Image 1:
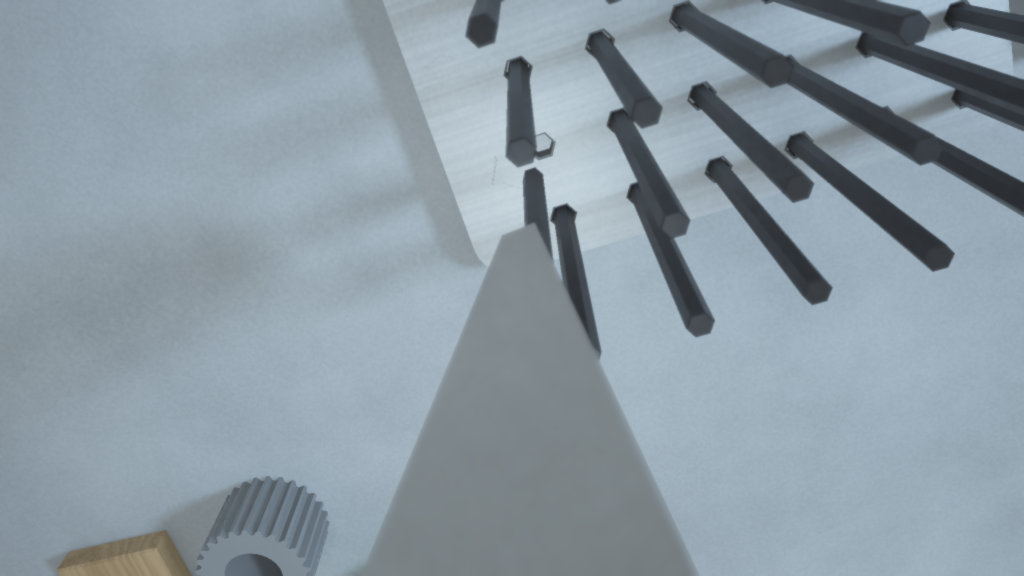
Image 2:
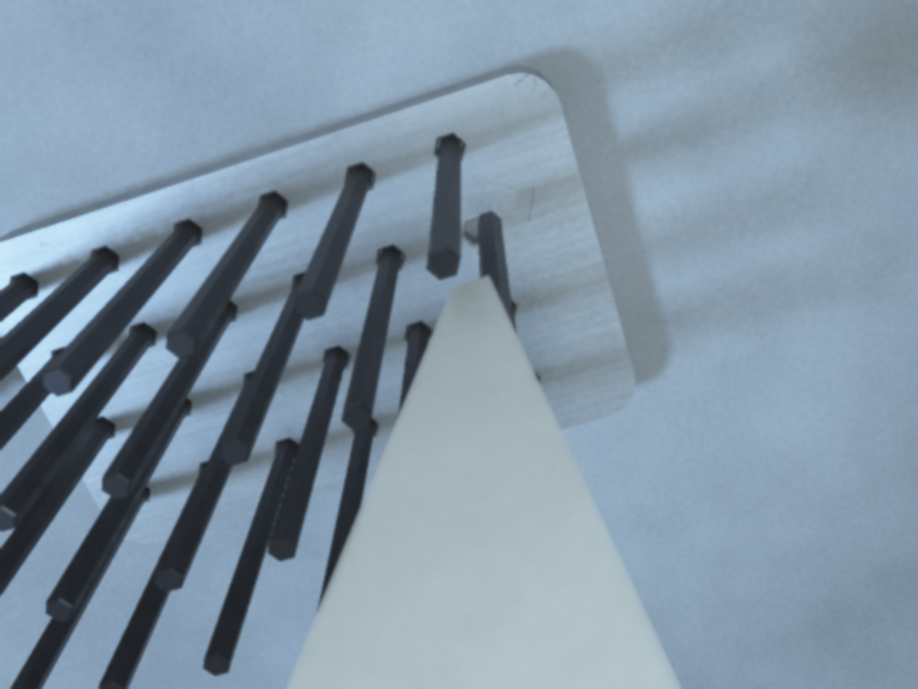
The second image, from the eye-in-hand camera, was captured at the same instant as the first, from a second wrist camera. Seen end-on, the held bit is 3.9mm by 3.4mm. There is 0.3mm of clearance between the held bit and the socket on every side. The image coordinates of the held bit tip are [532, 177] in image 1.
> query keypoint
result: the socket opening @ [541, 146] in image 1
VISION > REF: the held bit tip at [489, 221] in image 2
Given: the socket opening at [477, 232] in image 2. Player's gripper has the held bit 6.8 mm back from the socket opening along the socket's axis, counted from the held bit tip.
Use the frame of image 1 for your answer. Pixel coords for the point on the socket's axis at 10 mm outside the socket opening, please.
[543, 161]
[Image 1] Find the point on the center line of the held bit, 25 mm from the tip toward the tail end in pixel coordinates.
[536, 224]
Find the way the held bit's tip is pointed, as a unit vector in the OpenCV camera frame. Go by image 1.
[0.00, -0.42, 0.91]
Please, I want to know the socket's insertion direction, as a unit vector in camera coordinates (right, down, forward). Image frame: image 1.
[0.00, -0.42, 0.91]
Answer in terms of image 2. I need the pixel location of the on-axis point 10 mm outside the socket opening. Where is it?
[478, 251]
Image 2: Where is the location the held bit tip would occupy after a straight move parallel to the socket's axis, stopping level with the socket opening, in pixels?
[488, 209]
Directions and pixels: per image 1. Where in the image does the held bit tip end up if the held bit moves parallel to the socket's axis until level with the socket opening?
[532, 166]
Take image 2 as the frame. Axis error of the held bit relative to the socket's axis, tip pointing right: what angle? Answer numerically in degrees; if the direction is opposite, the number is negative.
0
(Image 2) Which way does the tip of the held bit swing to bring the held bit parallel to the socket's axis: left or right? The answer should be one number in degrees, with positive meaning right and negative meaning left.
0
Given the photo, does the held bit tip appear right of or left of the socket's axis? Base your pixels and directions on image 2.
right
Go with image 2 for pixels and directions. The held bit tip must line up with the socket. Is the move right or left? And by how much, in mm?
left, 2.0 mm
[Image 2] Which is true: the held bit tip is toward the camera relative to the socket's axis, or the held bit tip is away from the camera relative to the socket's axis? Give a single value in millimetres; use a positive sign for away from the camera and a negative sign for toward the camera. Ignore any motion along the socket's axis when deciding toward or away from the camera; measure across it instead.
-3.7
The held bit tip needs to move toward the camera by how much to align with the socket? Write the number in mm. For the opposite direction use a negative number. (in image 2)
-3.7
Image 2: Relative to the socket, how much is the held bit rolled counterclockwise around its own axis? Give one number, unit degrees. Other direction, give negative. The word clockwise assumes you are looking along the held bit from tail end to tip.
1
